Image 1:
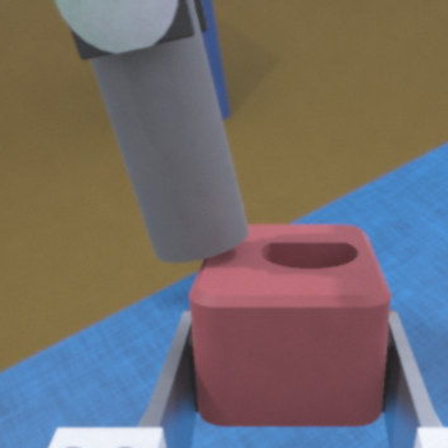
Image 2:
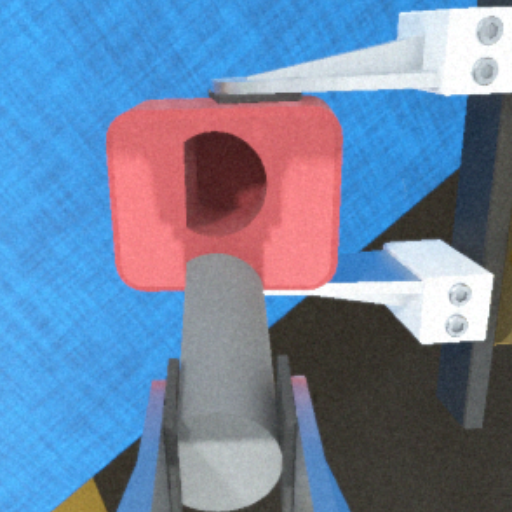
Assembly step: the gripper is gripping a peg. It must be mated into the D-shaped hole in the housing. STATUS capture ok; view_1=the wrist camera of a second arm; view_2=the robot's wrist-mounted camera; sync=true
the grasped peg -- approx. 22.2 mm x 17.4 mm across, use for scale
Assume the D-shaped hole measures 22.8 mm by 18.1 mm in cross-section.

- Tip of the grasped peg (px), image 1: [202, 241]
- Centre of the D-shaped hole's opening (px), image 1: [309, 251]
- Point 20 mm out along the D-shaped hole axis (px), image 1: [310, 164]
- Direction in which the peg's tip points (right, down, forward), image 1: [0.19, 0.86, 0.47]
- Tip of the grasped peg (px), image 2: [216, 297]
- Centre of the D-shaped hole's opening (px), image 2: [215, 185]
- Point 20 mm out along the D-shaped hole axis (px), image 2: [207, 204]
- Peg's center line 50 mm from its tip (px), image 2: [216, 436]
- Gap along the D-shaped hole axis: 2 mm
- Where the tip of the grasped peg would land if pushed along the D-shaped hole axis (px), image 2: [216, 294]
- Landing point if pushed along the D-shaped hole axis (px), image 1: [202, 251]
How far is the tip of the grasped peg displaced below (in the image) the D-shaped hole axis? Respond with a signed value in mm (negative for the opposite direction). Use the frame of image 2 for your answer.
25
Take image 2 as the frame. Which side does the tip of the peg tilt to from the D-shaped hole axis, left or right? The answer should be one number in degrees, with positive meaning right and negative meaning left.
-4
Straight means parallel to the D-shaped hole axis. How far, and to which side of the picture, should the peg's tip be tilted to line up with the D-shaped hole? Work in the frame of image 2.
4° to the right
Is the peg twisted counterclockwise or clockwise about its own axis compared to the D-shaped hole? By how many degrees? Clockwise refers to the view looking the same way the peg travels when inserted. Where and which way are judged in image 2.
0°
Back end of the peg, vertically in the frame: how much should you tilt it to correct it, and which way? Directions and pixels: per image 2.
11°, up
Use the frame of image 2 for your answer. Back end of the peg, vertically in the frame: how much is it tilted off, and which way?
11°, down
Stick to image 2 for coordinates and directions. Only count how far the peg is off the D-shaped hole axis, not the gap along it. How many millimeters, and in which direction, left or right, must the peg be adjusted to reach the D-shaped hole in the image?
1 mm, left
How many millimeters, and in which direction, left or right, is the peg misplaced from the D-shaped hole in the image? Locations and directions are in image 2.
1 mm, right
